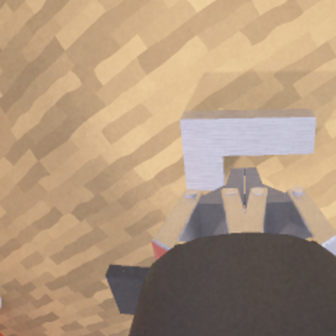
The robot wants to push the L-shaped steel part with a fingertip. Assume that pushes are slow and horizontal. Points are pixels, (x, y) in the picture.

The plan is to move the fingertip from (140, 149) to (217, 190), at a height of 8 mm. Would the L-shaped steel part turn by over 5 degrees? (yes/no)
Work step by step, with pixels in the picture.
In the picture, it goes mostly right.
The center of mass is at (237, 141).
The push's line passes below the center of mass.
Pushing right, below the center of mass, turns it counterclockwise.
Answer: yes
